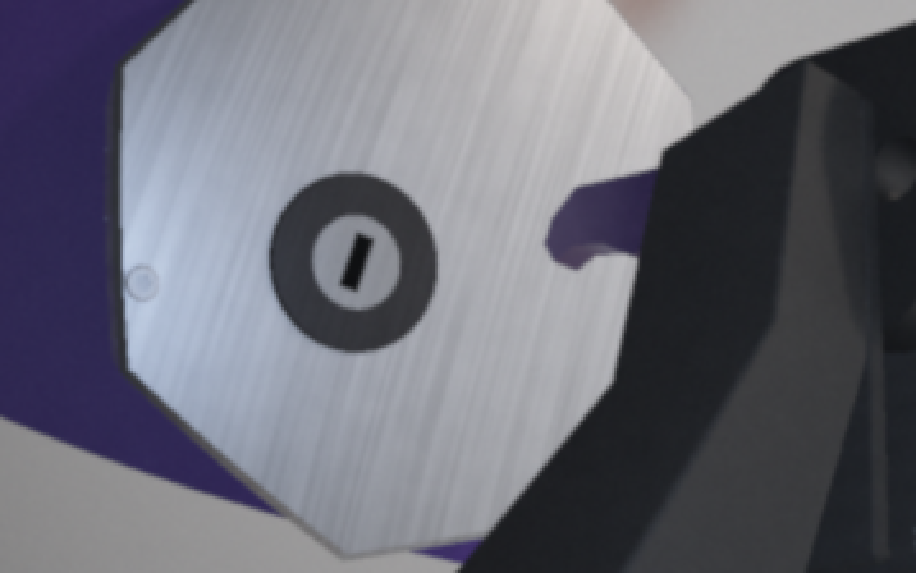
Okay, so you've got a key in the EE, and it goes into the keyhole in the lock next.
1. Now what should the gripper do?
It's lined up and straight, so guide it straight in.
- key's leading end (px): x=558, y=236
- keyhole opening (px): x=356, y=262
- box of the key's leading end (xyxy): [543, 219, 573, 253]
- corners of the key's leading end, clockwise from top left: x=551, y=219, x=573, y=228, x=566, y=253, x=543, y=244
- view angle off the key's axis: 29°
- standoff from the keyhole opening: 67.0 mm
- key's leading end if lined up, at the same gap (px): x=560, y=235
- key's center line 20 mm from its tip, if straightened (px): x=684, y=218
